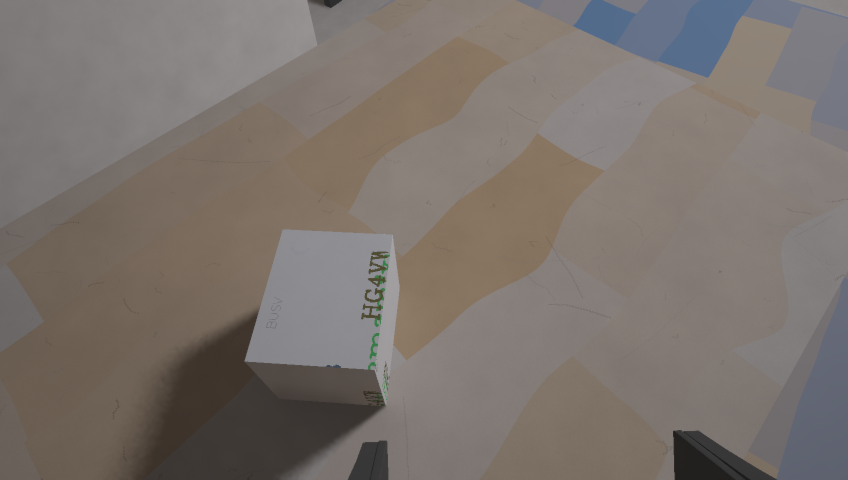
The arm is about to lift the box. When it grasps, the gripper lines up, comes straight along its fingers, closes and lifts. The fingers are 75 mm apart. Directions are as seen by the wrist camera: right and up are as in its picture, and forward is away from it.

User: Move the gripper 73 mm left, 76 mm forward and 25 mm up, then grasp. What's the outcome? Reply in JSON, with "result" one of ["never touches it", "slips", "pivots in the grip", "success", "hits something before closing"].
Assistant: {"result": "success"}

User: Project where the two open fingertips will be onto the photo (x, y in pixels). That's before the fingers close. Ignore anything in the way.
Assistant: (227, 321) and (406, 315)

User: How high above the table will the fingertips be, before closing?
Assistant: 38 mm
